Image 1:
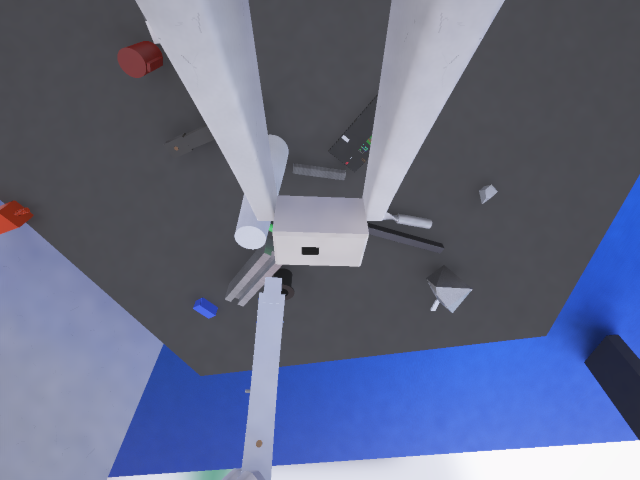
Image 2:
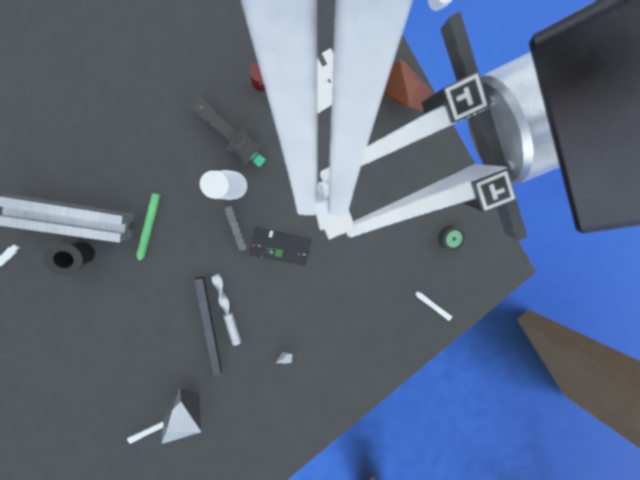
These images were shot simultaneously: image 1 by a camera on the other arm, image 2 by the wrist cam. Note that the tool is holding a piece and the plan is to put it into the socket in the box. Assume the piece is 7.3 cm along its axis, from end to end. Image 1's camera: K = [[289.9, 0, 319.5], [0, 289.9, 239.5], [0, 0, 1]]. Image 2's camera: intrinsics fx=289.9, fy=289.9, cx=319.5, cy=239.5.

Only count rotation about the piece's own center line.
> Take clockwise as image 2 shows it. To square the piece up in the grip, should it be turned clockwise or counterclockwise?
Clockwise
